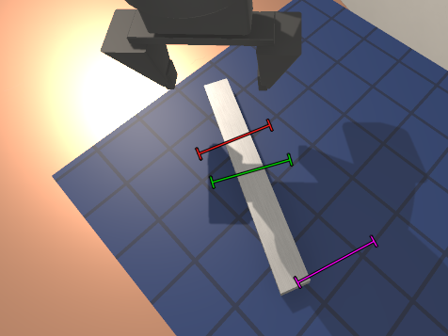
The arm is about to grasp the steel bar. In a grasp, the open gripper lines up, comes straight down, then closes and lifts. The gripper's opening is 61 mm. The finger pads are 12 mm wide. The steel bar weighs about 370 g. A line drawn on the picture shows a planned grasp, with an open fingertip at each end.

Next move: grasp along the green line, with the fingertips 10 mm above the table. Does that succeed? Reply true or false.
true
